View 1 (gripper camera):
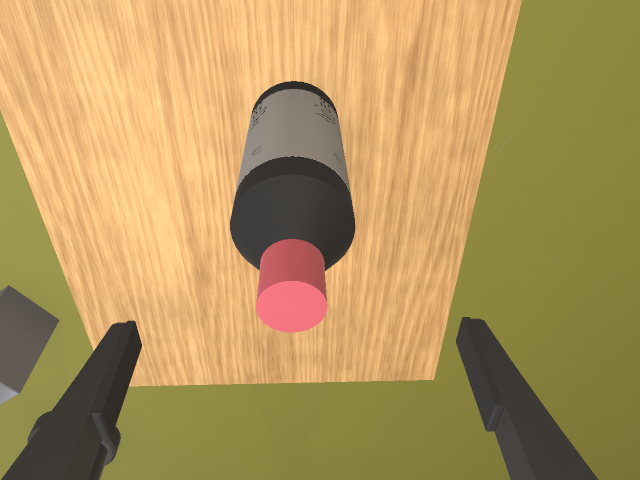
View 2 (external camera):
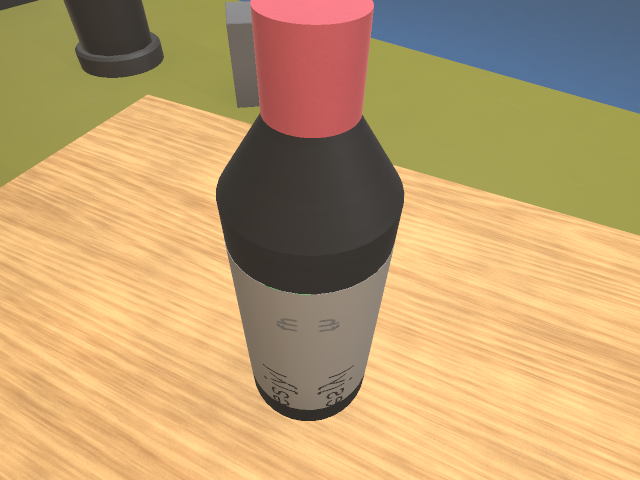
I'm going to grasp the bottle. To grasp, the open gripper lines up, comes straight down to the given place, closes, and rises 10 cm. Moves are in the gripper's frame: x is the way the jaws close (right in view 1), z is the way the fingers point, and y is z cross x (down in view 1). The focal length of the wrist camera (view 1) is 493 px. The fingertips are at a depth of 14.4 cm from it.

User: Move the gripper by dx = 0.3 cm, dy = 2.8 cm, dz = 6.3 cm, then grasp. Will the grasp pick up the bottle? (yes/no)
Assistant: yes

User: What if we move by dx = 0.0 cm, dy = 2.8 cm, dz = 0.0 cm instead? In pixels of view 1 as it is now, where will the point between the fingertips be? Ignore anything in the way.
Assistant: [301, 389]

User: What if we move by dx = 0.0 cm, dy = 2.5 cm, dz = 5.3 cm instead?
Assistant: [300, 277]

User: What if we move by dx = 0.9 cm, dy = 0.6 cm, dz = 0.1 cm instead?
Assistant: [330, 340]

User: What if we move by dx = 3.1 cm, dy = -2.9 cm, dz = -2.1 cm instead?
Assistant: [435, 309]
